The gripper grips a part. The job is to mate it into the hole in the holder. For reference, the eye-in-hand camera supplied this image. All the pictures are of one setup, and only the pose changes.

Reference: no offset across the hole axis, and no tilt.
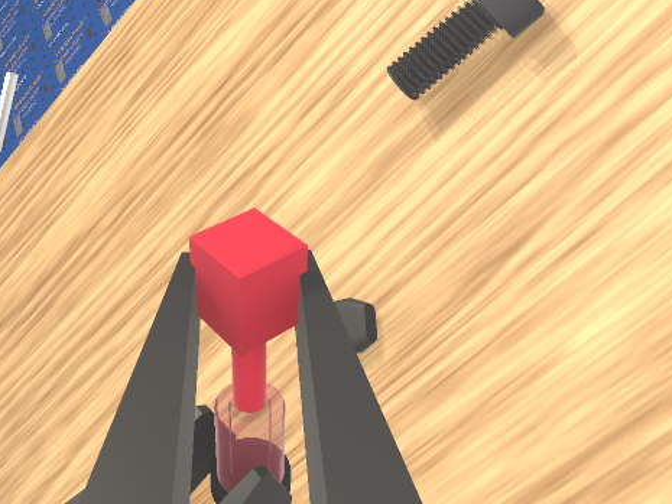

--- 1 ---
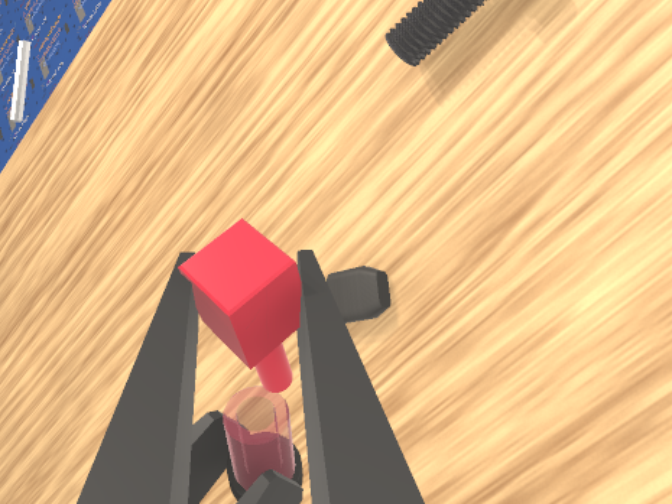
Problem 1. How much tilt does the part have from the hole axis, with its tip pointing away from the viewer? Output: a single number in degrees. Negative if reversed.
+7.0

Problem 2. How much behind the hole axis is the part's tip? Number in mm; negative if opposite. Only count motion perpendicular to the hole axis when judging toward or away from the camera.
+0.9

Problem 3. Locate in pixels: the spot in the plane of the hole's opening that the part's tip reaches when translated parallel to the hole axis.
(280, 405)

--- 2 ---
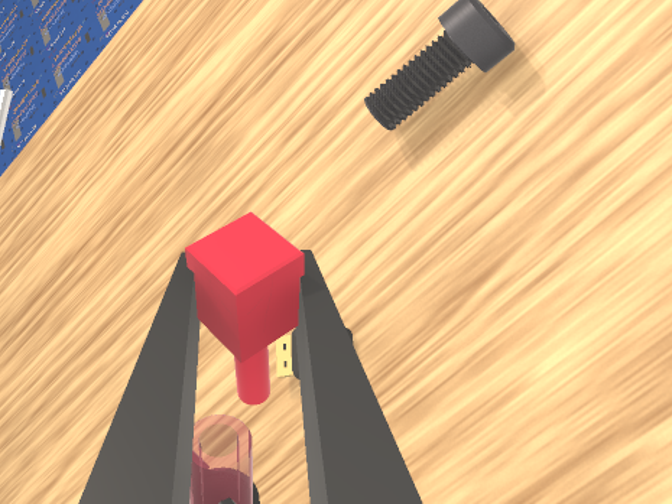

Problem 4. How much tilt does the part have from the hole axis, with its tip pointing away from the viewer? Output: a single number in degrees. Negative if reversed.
+6.3

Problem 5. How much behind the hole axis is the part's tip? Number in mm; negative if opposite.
+0.2

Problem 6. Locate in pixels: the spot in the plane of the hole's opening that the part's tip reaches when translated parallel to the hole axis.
(254, 438)

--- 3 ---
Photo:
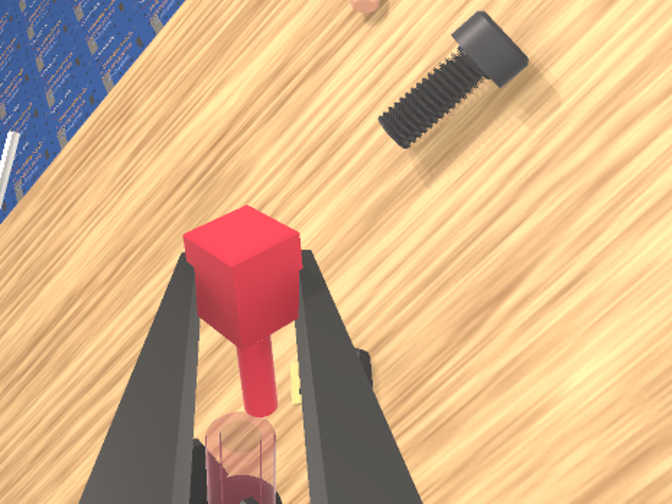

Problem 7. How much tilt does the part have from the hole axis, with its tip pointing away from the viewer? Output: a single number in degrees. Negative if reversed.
+0.2

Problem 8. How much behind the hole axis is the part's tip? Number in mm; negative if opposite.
0.0

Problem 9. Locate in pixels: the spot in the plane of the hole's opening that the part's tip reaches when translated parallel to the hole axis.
(261, 436)

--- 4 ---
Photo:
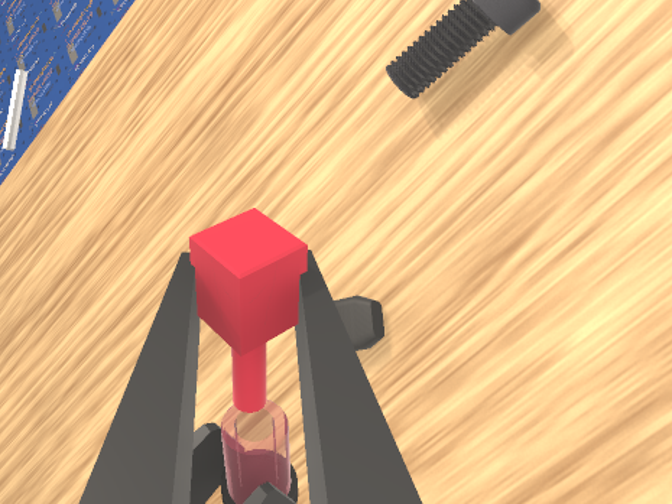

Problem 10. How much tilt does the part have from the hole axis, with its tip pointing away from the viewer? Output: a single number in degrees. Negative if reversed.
-2.3

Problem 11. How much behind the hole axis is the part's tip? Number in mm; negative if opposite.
-2.5

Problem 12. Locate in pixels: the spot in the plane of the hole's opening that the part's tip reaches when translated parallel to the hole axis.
(252, 434)

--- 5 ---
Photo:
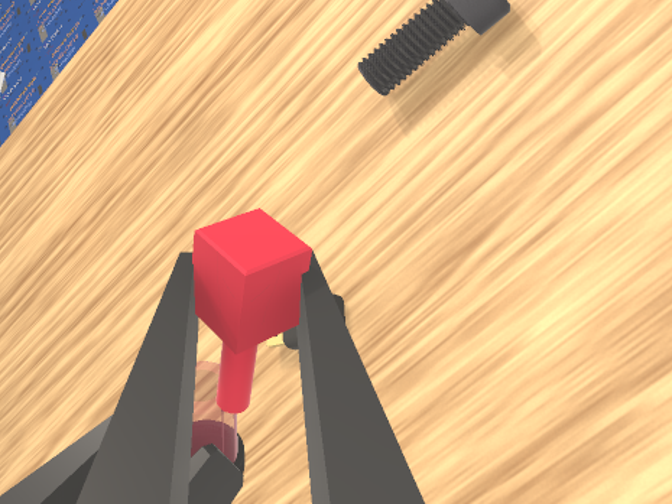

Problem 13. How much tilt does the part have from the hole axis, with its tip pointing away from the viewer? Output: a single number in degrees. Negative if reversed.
-0.5

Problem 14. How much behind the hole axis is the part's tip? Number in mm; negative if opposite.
-5.4

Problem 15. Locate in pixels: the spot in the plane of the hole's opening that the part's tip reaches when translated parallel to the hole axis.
(232, 404)

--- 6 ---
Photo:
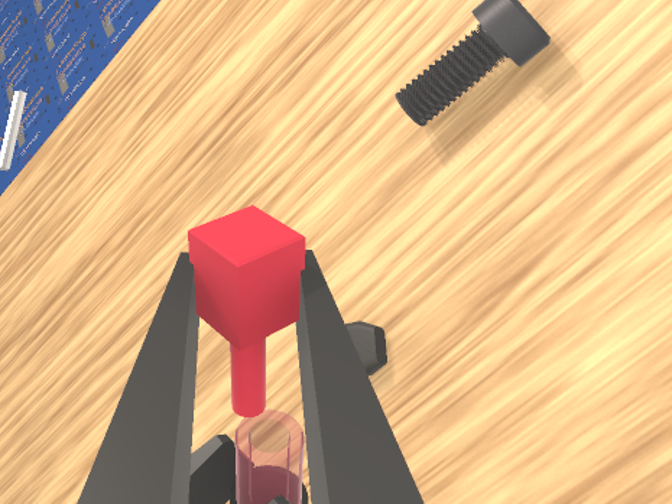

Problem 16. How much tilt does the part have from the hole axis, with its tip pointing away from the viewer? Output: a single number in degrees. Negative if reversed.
-4.1

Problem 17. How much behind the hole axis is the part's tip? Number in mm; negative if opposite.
-2.0

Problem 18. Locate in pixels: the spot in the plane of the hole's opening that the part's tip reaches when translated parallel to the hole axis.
(249, 443)

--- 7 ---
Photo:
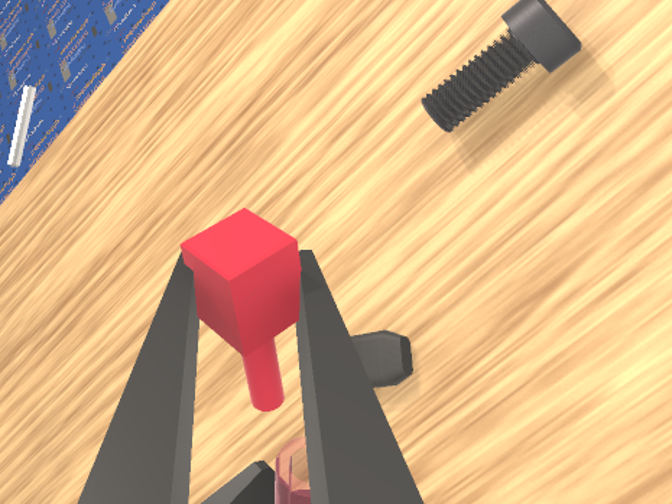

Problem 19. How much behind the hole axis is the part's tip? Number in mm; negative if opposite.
+4.6

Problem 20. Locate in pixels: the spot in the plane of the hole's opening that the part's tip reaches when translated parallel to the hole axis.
(268, 442)
